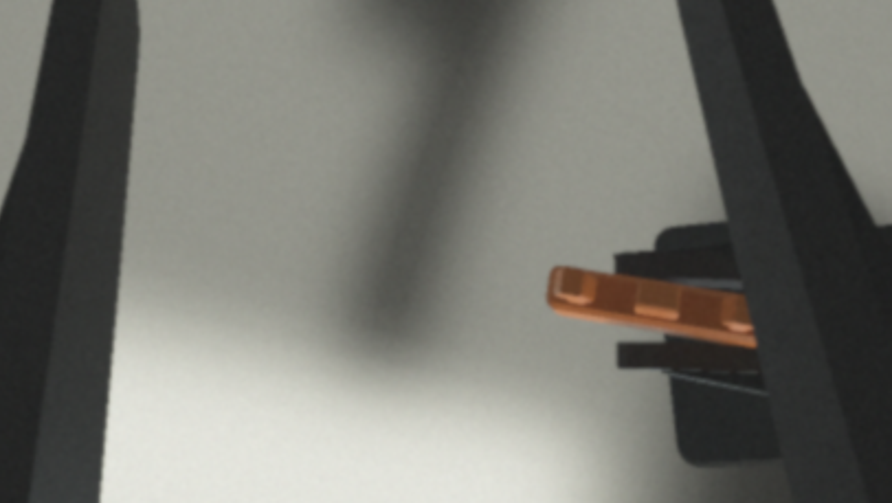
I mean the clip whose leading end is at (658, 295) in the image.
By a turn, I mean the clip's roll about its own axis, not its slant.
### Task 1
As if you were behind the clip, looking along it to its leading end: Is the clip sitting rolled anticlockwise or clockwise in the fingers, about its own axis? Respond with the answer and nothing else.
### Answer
Anticlockwise
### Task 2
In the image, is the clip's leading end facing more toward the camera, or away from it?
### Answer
Toward
